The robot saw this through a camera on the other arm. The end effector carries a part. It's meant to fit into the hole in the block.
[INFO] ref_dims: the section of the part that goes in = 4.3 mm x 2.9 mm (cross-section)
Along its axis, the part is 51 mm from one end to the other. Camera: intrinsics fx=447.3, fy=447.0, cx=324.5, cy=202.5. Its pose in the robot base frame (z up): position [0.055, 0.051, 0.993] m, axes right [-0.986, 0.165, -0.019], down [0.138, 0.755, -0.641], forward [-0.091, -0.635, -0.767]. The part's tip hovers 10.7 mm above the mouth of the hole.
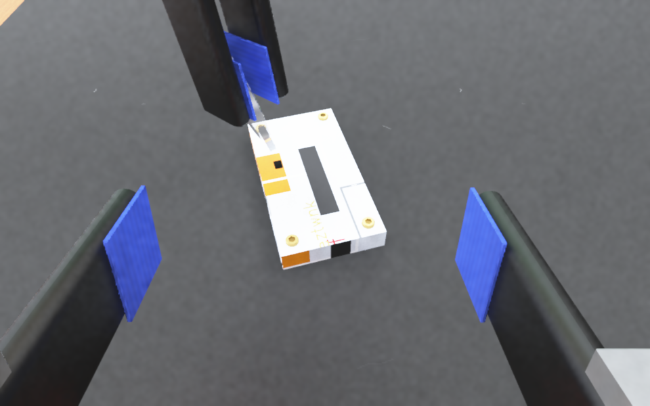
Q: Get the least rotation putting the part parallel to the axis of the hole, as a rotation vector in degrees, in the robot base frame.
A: [-19, -21, 0]
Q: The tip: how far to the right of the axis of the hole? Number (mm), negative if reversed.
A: -1.2
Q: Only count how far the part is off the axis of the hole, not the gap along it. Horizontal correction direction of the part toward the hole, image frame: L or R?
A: R
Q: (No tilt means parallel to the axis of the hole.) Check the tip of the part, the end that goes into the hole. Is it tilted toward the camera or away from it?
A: Toward the camera
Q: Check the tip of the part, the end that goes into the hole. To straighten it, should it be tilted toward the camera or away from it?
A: Away from it
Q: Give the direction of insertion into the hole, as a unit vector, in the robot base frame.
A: [0.00, 0.00, -1.00]
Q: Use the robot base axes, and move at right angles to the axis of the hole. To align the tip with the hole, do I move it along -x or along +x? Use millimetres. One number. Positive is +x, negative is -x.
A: -1.2
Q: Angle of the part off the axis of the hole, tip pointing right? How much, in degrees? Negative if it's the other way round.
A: 20
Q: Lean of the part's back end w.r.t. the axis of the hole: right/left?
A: left
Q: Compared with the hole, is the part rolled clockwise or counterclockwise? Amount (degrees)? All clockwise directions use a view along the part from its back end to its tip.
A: Can't tell exactly from this view: probably between 17° clockwise and 17° counterclockwise. I'd look again from closer, or from another side.
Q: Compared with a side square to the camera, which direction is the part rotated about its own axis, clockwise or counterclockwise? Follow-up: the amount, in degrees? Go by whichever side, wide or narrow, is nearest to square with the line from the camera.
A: Can't tell exactly from this view: probably between 20° clockwise and 14° counterclockwise. A closer look or another angle would help.
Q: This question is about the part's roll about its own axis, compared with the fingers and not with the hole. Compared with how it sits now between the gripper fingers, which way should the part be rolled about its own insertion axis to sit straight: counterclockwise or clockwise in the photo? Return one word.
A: counterclockwise
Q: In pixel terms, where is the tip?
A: (272, 148)
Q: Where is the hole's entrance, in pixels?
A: (278, 164)
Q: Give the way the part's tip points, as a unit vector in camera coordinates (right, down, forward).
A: [0.41, 0.76, 0.51]
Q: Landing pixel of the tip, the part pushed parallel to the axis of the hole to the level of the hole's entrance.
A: (275, 166)
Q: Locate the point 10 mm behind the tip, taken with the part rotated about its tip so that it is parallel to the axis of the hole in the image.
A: (270, 130)
